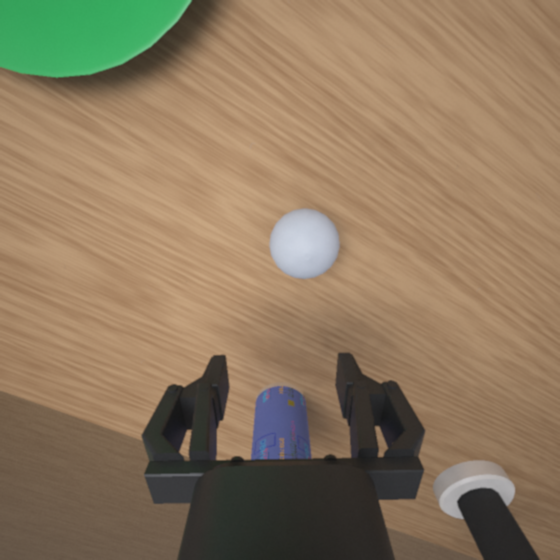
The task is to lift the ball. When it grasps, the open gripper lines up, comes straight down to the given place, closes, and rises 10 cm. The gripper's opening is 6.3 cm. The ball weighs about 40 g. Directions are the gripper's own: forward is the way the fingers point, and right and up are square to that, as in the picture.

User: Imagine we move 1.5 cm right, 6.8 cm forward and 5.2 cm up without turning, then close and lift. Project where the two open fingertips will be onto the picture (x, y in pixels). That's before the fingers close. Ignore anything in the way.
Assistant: [256, 248] and [344, 246]

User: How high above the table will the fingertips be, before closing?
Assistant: 3.0 cm

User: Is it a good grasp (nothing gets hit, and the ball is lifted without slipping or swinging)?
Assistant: Yes

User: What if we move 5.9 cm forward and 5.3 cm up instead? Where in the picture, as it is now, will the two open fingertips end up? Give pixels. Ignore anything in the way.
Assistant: [233, 251] and [326, 249]

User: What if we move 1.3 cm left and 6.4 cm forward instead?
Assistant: [223, 313] and [304, 312]

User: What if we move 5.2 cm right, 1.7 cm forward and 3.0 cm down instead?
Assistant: [312, 387] and [405, 385]

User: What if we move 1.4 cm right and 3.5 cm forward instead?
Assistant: [255, 335] and [347, 333]

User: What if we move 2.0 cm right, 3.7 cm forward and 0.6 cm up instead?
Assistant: [264, 325] and [356, 323]

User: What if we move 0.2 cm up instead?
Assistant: [227, 368] and [336, 366]

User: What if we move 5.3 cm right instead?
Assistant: [318, 369] and [426, 368]

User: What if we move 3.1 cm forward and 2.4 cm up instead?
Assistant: [231, 308] and [330, 306]
